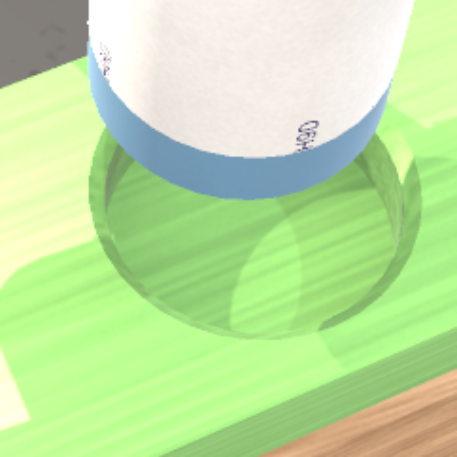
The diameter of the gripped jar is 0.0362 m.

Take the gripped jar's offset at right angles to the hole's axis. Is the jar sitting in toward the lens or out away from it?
out
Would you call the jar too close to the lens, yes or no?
No
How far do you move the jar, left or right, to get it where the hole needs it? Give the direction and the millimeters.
4.1 mm right
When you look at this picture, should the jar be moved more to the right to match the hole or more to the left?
right
